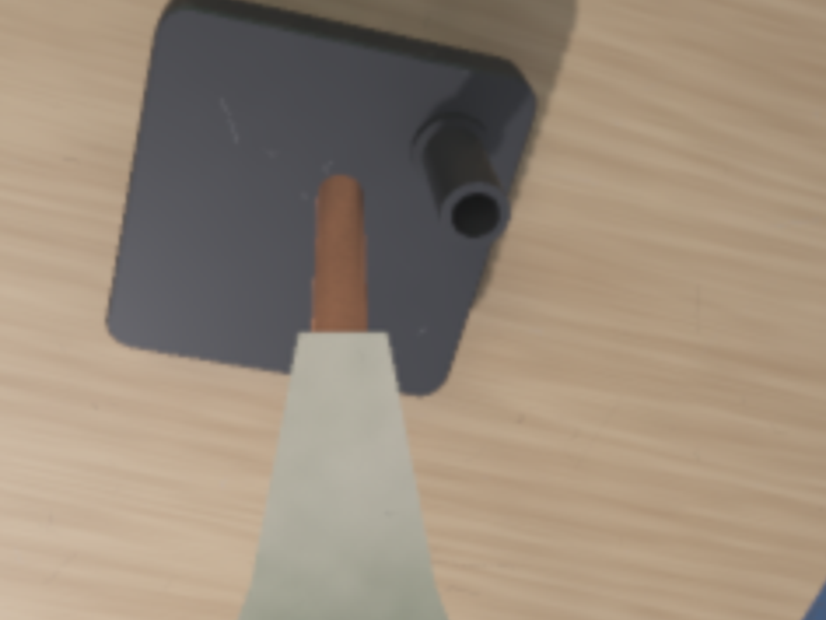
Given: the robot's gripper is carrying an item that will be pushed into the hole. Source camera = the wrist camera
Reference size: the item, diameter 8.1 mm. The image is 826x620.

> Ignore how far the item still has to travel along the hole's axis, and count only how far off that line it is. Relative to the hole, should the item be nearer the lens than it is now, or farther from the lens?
Farther
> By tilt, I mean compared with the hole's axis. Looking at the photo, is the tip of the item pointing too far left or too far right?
It's pointing too far right.
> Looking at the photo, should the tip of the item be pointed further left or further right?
It should be pointed further left.
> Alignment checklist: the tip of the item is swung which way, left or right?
right
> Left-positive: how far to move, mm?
-23 mm
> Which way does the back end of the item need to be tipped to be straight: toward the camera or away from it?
The back end needs to be tipped toward the camera.
